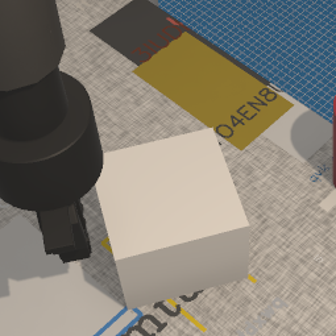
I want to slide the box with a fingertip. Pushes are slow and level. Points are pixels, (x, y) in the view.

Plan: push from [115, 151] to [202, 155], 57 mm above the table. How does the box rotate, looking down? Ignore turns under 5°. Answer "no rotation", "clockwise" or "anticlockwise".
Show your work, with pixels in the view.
In the view, it goes mostly right.
The center of mass is at [170, 218]. Projected to the push's height, it's at [168, 205].
The push's line passes above the center of mass.
Pushing right, above the center of mass, turns it clockwise.
Answer: clockwise
